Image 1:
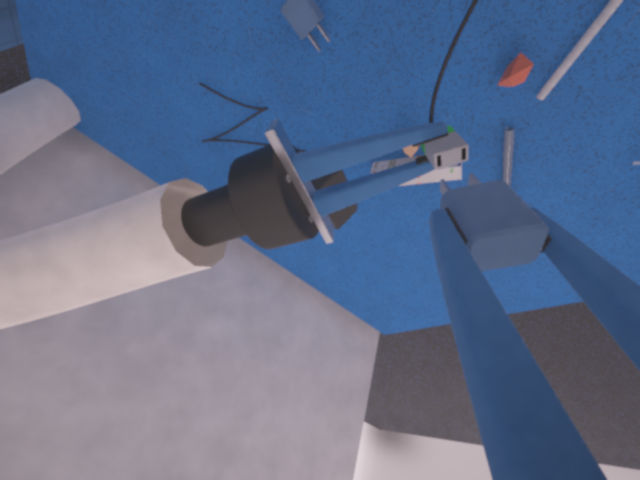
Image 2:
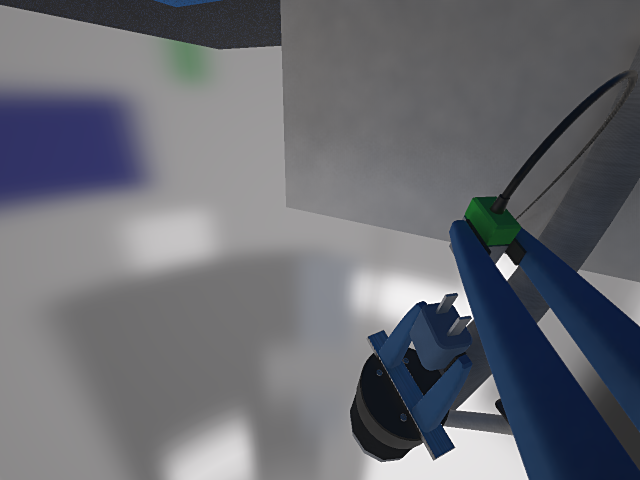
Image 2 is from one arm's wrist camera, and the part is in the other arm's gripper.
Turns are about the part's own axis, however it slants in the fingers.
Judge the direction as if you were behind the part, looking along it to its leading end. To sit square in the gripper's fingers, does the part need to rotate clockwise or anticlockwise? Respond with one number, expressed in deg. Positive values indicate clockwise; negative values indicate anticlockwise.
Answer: +13

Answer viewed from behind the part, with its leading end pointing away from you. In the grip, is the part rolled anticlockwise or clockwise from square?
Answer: anticlockwise

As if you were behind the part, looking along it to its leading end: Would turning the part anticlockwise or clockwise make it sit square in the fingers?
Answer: clockwise

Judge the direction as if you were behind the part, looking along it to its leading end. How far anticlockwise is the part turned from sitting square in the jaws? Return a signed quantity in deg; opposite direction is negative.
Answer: +13
